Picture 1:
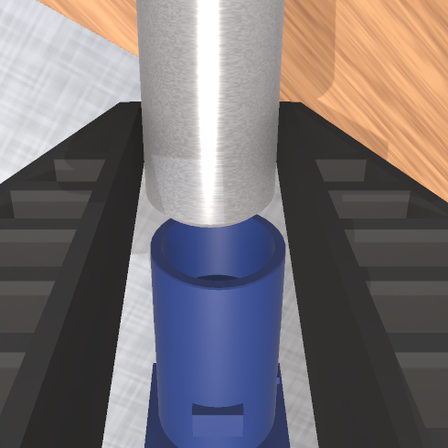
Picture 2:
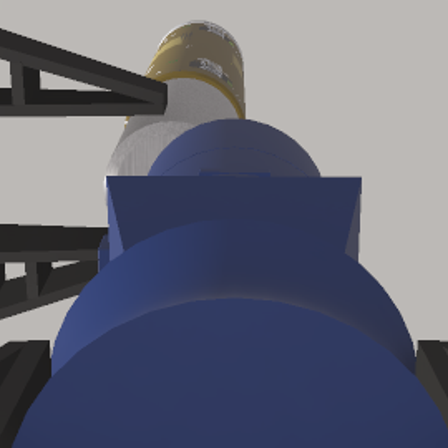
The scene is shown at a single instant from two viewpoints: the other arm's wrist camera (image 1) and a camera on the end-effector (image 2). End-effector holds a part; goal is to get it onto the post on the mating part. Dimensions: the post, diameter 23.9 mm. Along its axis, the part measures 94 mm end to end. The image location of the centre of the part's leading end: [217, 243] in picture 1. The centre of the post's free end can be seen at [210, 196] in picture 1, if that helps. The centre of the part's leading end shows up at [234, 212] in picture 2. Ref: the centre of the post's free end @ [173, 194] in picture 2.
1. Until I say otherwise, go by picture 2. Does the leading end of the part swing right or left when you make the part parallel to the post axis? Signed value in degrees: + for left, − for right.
0.0

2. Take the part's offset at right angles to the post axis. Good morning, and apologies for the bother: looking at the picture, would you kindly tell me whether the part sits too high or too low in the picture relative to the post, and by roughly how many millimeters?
Too high, by 1.5 mm

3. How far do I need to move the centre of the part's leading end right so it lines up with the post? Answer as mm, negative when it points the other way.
-10.5

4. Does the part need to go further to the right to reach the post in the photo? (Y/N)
N

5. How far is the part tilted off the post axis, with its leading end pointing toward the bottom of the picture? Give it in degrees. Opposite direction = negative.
0.0
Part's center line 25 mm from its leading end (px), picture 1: [217, 331]
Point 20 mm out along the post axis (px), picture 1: [210, 280]
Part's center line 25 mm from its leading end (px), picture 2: [234, 260]
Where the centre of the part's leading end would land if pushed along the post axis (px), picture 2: [234, 185]
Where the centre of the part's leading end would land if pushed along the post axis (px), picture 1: [218, 168]
